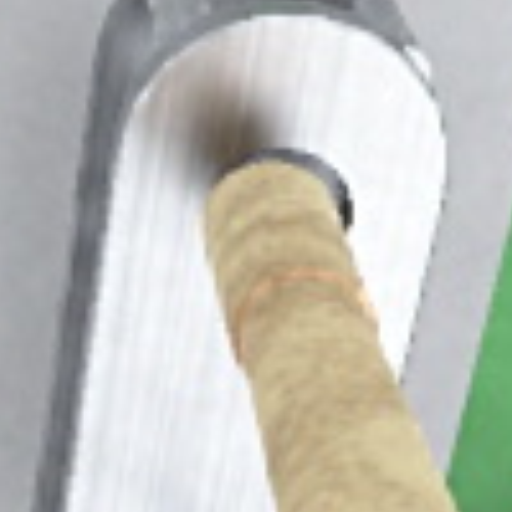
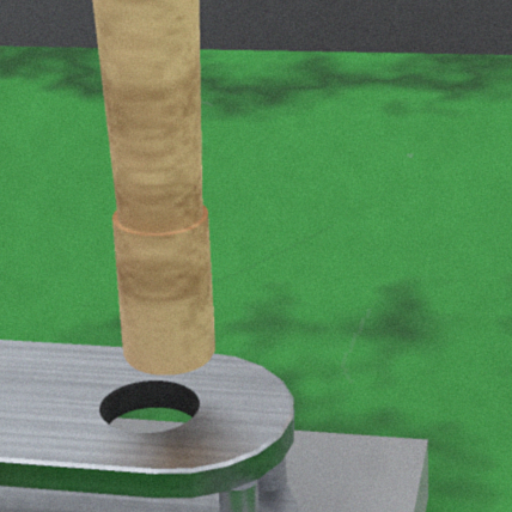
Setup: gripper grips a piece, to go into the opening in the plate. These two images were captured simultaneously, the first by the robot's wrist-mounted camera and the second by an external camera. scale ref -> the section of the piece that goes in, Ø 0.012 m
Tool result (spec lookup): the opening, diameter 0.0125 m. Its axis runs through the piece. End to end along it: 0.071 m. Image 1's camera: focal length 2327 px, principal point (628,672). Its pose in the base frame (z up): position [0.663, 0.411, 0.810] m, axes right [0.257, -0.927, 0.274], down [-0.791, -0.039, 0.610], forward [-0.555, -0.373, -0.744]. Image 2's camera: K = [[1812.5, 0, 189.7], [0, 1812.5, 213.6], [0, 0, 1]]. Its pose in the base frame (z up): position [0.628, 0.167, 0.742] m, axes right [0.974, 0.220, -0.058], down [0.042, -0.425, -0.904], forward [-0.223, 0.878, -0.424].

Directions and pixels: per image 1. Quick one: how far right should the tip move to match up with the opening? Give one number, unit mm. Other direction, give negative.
1.3
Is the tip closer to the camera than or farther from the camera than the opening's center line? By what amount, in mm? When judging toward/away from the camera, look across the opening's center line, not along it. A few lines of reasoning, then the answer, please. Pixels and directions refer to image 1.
Image 1: tip at (268,222), opening at (281,216)
Image 2: tip at (169,353), opening at (149,406)
Let g be the gap along the axis, d the offset away from image 1's camera, and s the offset to the right in image 1
s ≈ -1.3 mm
In image 1 it looks 0.1 mm out along the axis: 0.48 g + 0.88 d + 0.01 s = 0.1
In image 2 it looks 6.6 mm out along the axis: 0.86 g - 0.1 d - 0.51 s = 6.6
Solving: g = 6.5 mm, d = -3.4 mm
=> closer, 3.4 mm
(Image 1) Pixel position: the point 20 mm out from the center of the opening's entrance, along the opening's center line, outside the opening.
(320,326)
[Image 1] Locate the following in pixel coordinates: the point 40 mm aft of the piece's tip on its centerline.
(349,470)
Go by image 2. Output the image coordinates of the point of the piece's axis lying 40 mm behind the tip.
(150,64)
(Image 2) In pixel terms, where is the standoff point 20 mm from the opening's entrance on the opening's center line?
(138,269)
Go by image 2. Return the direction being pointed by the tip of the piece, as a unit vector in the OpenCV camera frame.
[0.05, 0.91, 0.42]
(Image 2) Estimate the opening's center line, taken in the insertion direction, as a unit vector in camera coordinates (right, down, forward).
[0.06, 0.90, 0.42]
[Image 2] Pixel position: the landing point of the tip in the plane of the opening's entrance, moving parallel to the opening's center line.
(172,396)
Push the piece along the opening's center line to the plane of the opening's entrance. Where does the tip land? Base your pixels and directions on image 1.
(256,188)
